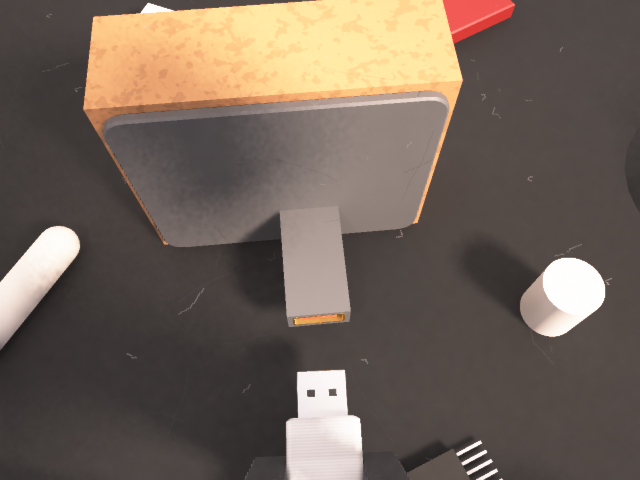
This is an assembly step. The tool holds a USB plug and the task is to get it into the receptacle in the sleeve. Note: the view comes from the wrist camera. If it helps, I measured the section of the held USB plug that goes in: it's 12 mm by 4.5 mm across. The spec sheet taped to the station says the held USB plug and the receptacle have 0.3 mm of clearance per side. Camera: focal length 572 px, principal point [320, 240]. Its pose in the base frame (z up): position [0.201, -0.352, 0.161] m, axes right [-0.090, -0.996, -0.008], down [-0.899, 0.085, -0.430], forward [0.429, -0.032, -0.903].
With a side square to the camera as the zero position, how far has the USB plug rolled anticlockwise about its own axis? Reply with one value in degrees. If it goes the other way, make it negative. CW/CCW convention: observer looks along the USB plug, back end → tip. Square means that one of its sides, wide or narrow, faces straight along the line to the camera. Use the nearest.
0

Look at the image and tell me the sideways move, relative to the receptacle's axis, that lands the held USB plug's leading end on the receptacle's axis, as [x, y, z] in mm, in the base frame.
[0.0, -0.7, 0.2]

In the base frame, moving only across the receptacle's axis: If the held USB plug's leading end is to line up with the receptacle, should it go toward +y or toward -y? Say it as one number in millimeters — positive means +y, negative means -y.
-0.7

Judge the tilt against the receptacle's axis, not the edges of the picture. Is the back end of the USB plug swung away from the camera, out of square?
No

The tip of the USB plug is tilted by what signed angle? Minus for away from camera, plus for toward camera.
-6°

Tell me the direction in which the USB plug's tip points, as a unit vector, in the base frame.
[0.99, -0.05, -0.10]

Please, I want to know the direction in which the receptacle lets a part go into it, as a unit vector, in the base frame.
[1.00, 0.00, 0.00]

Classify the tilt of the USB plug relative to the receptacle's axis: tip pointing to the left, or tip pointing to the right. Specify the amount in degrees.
3° right

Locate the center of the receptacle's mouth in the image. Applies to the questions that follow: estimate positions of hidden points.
[319, 319]

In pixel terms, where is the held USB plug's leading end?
[321, 373]

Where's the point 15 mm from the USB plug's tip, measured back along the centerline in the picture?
[323, 434]

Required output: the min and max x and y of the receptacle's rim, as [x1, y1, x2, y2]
[294, 314, 343, 324]

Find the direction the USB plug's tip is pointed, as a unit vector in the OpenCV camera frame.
[-0.04, -0.85, 0.52]

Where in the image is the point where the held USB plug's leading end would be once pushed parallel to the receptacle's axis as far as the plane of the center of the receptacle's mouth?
[316, 319]

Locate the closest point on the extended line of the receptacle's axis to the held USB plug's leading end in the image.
[324, 372]

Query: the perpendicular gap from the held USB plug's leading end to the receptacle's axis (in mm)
0.8
